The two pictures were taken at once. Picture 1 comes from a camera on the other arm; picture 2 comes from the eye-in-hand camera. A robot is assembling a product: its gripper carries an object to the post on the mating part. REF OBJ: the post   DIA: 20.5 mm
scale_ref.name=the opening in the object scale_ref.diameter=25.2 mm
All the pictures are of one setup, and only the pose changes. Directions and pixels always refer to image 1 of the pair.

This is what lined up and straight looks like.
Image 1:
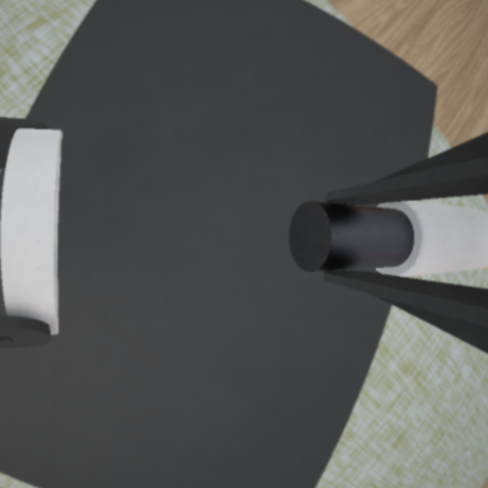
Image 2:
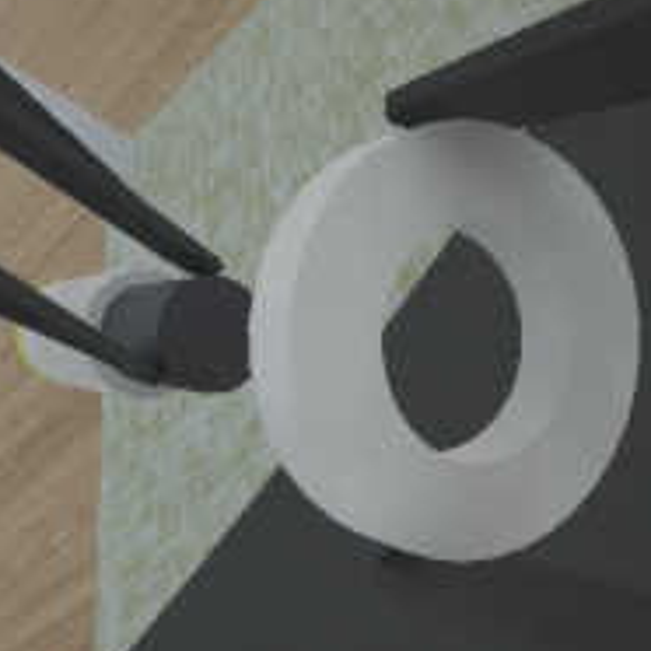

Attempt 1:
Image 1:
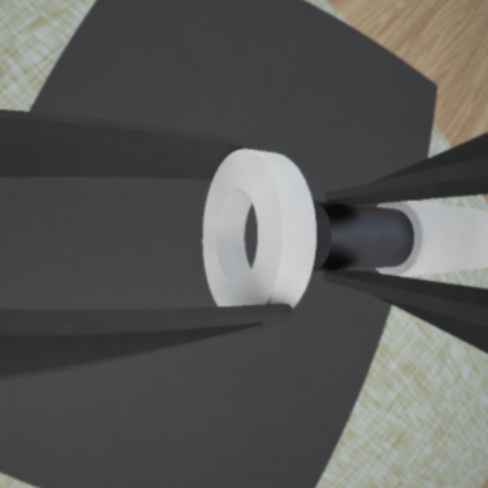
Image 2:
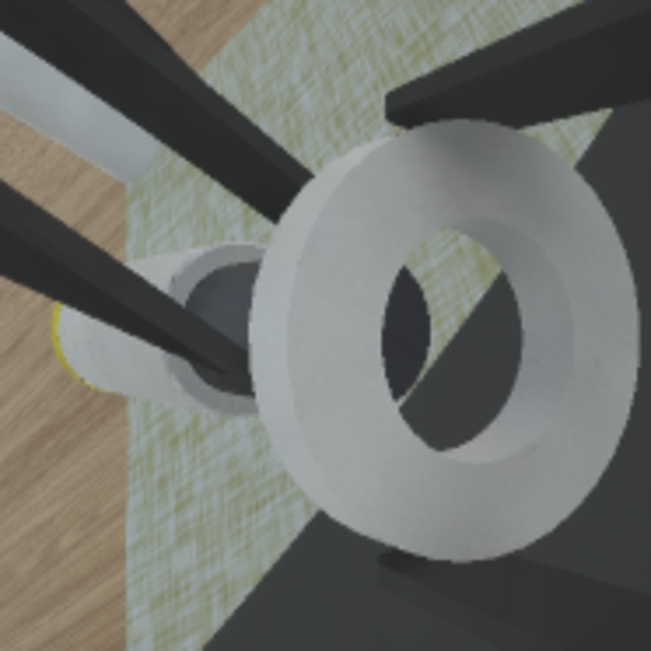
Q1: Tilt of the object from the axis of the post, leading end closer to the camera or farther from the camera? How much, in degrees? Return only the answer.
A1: 0.1° farther
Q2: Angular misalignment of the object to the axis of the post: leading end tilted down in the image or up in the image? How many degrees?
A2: 0.1° down
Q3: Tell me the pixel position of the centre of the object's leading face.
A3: [265, 236]
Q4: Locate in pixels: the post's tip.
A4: [308, 236]

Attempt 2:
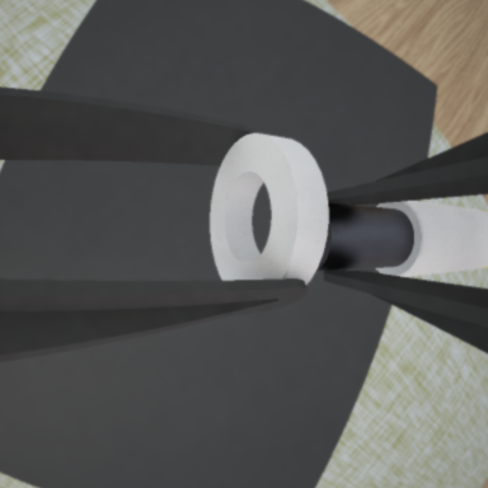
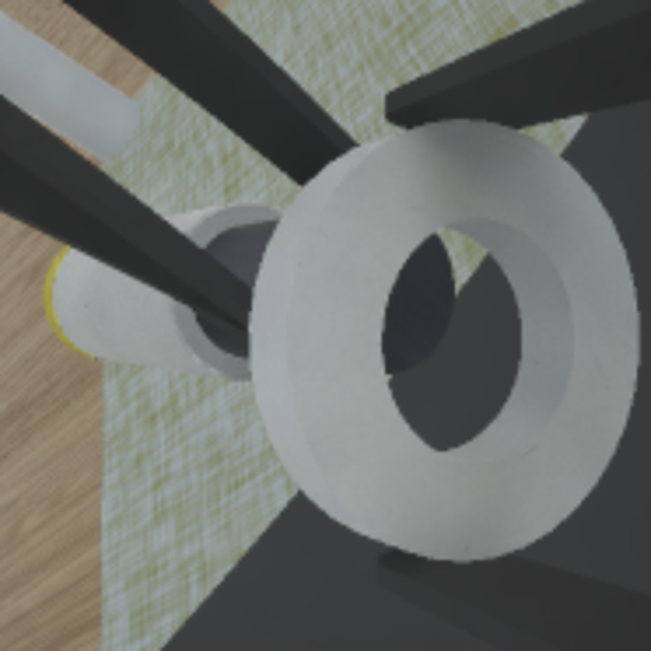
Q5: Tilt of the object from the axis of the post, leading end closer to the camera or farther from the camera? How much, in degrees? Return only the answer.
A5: 2.3° farther
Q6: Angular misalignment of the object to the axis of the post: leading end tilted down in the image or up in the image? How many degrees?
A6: 0.1° down
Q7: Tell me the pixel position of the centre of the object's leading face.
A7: [274, 218]
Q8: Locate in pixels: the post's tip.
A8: [308, 236]

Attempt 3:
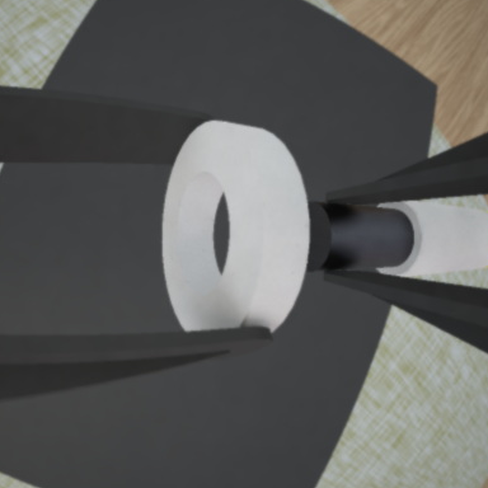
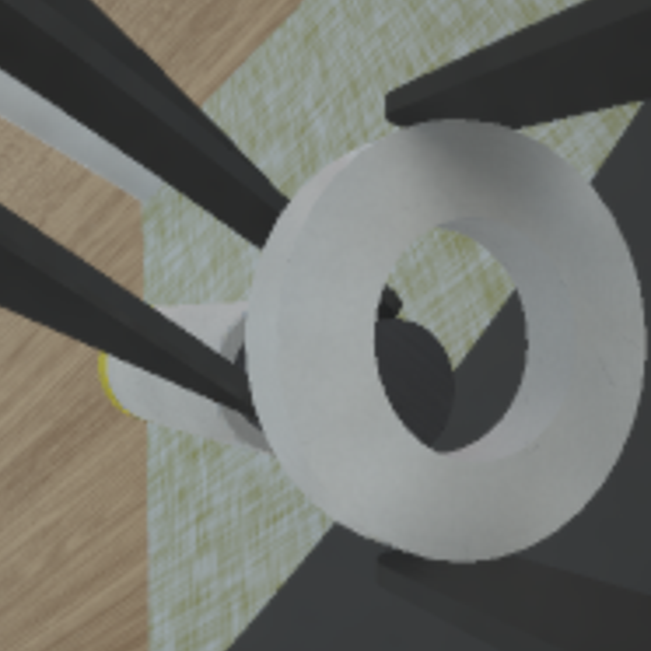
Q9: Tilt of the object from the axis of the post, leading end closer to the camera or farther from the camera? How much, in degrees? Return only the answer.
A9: 4.0° farther
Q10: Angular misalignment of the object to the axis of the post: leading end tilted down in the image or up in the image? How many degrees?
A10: 0.4° down
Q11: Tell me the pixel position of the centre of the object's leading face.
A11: [239, 234]
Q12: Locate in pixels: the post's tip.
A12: [308, 236]

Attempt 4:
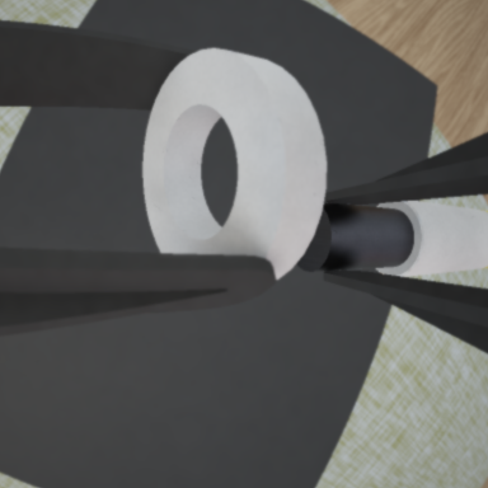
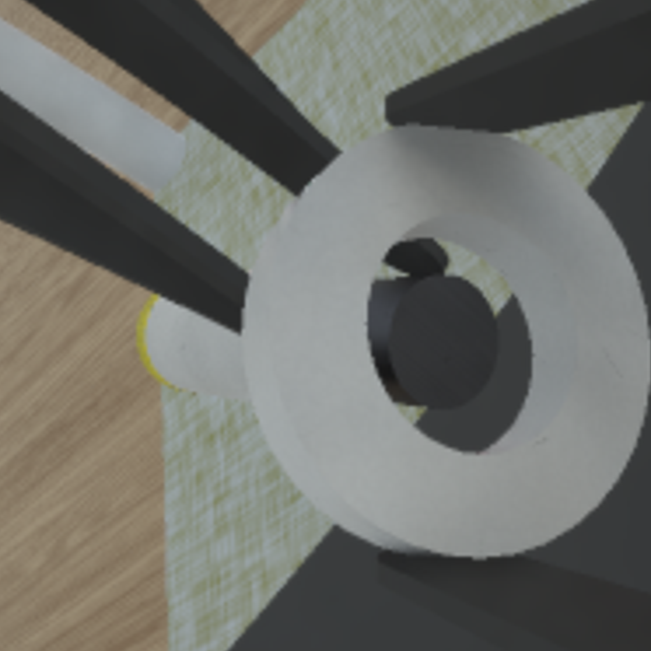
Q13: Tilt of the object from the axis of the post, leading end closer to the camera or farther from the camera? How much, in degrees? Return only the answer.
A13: 12.4° farther
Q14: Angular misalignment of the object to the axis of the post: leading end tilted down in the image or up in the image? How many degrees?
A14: 5.3° up
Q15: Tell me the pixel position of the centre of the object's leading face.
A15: [235, 172]
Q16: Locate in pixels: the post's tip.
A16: [308, 236]

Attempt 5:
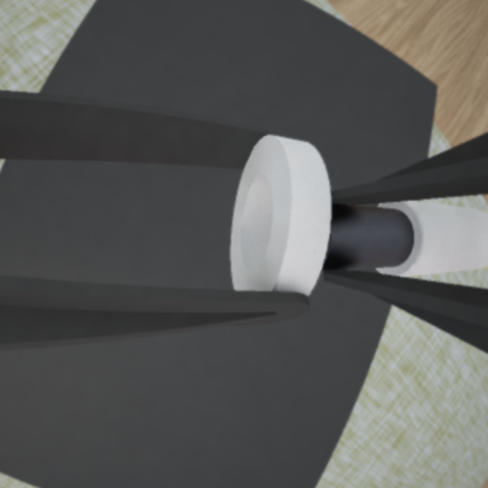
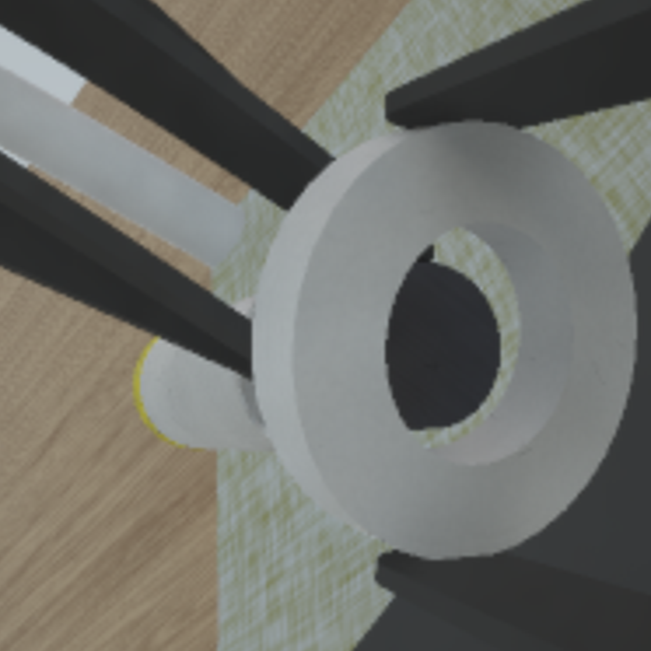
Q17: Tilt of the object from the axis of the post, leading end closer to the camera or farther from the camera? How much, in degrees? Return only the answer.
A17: 11.2° closer
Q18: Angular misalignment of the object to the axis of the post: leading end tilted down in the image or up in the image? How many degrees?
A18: 5.2° down
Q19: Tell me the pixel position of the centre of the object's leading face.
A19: [288, 227]
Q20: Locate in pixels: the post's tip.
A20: [308, 236]
